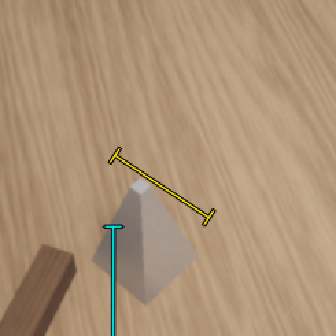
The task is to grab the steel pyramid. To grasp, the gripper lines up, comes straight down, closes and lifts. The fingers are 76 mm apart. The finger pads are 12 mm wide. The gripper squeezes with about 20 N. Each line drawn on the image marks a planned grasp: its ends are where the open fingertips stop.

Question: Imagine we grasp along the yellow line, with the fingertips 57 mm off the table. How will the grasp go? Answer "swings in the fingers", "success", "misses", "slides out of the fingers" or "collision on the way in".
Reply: misses
